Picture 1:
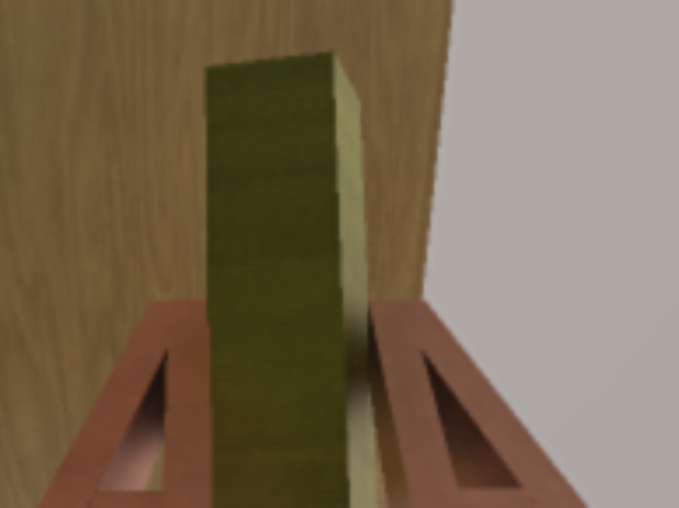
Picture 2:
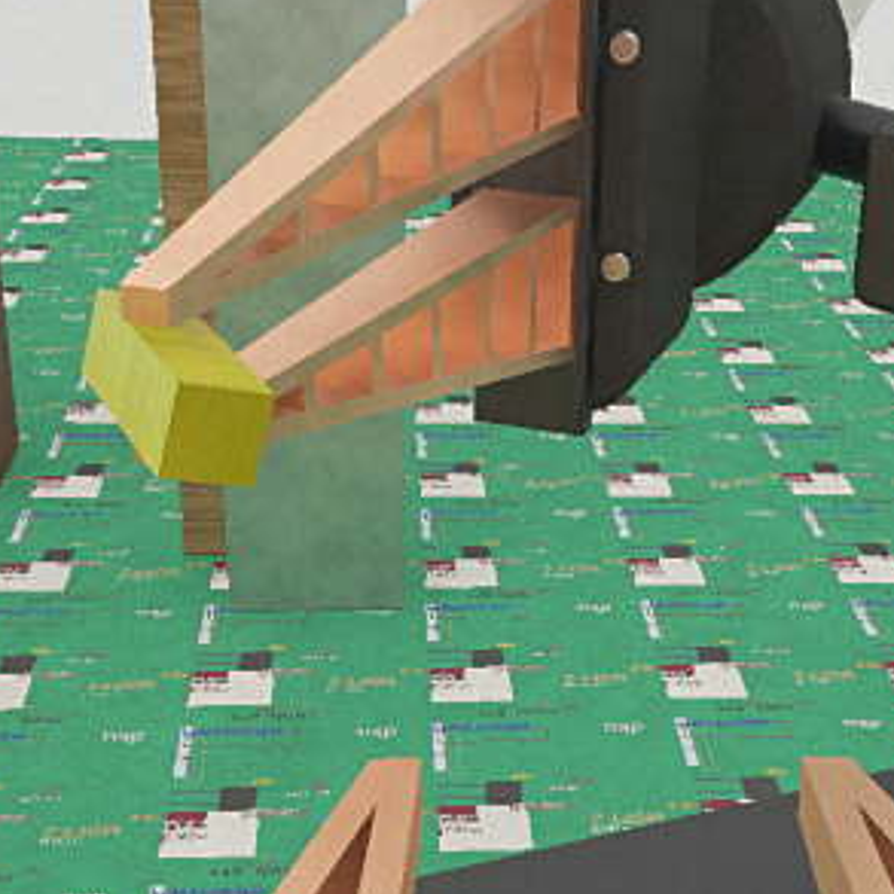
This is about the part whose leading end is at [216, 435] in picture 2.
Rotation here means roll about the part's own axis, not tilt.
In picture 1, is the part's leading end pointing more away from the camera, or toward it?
away
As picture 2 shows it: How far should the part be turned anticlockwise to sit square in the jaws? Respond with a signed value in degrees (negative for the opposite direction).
16
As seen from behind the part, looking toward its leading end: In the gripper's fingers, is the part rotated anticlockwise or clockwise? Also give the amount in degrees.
anticlockwise, 16°
